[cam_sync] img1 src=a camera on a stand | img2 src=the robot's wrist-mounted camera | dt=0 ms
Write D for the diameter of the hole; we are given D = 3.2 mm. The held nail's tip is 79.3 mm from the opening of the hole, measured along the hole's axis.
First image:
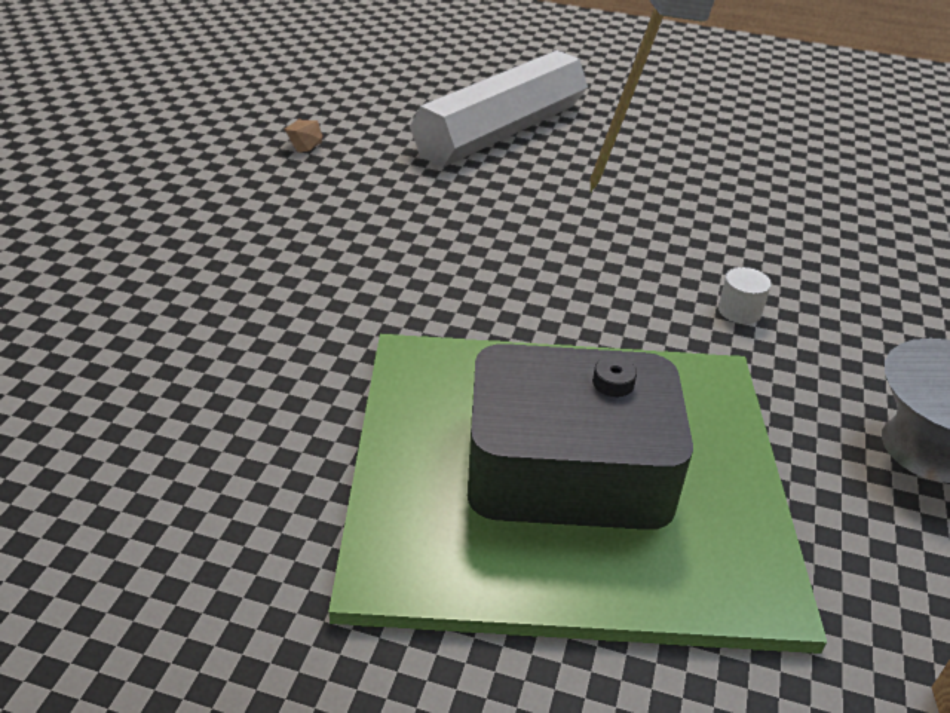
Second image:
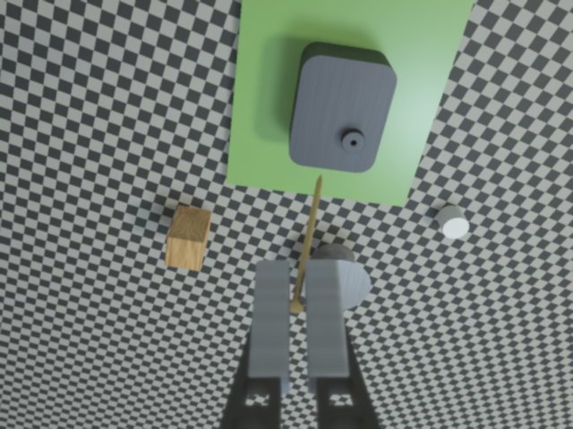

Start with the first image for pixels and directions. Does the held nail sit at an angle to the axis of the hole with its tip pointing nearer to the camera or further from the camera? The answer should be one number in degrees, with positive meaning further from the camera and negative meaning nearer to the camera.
+6
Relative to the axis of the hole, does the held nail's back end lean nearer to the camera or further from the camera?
nearer
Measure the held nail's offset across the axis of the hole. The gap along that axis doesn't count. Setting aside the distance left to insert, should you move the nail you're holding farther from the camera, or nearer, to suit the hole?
Farther
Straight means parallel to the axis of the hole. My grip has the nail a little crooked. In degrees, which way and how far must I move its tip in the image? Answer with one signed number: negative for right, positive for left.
-11°
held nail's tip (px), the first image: (590, 192)
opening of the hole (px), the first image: (616, 369)
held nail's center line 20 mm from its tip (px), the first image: (615, 124)
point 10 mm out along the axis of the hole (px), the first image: (620, 345)
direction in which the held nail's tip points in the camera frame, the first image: [-0.21, 0.65, 0.73]
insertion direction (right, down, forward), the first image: [-0.05, 0.77, 0.64]
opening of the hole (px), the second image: (353, 143)
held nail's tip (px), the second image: (320, 174)
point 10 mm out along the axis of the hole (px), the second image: (355, 151)
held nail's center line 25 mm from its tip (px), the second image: (312, 215)
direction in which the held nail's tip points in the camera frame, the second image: [0.18, -0.66, 0.73]
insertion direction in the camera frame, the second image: [0.02, -0.55, 0.83]
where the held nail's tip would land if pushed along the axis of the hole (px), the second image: (313, 104)
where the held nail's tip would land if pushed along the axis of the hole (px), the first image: (556, 423)
